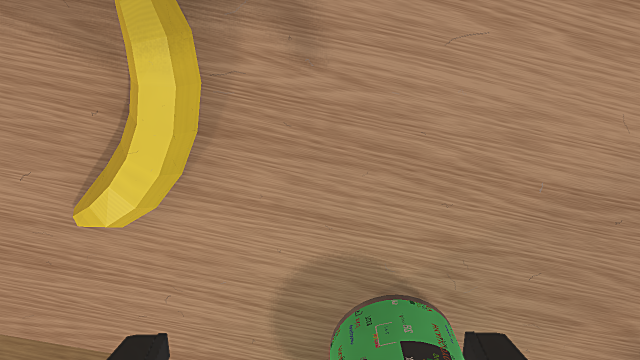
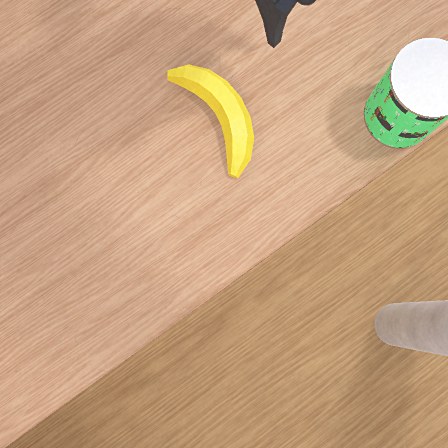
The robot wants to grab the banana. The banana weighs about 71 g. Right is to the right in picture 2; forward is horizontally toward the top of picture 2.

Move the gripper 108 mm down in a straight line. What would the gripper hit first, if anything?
Nothing
